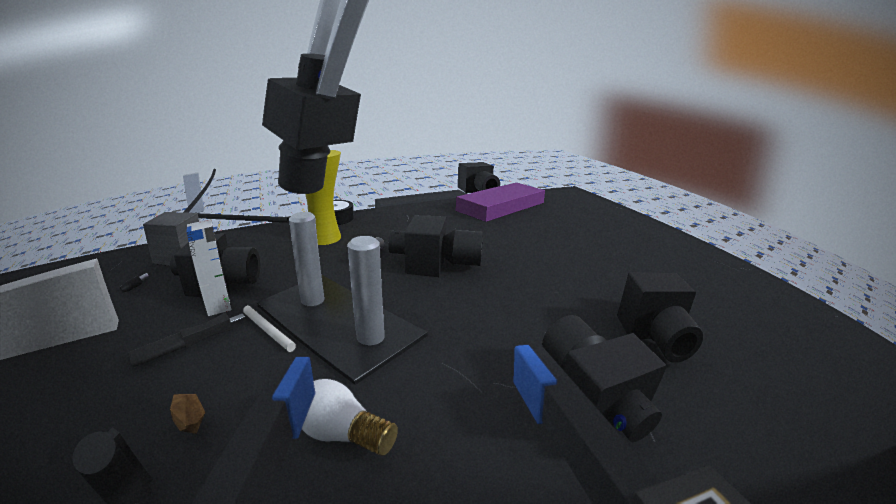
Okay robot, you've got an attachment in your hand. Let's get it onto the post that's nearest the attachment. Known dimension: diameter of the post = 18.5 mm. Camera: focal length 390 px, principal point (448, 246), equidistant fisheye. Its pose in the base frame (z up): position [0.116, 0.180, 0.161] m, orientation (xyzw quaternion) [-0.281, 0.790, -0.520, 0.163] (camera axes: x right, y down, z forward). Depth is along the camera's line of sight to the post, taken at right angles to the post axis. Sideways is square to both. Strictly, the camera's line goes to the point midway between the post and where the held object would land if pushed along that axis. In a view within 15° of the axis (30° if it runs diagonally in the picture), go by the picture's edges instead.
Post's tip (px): (301, 215)
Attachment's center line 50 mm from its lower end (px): (309, 108)
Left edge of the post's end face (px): (291, 216)
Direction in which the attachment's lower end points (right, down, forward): [-0.26, 0.81, 0.52]
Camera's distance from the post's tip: 27.5 cm
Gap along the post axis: 25.0 mm
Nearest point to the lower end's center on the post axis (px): (298, 180)
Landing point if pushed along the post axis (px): (304, 219)
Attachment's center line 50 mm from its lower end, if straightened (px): (296, 106)
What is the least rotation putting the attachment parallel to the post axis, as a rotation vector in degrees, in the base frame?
[-2, 16, 0]
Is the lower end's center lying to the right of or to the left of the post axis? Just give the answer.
Right
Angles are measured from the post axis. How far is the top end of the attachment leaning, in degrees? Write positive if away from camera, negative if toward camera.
-13°
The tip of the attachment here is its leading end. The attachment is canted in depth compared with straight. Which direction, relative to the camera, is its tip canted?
Away from the camera
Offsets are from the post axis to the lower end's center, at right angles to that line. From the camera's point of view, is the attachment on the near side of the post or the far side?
The near side.
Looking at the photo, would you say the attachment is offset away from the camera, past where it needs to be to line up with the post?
No
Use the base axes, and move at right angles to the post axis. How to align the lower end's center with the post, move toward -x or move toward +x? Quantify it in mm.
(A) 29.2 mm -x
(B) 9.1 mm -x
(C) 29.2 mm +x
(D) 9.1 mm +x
D
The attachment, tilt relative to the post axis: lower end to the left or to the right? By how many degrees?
Left, 9°
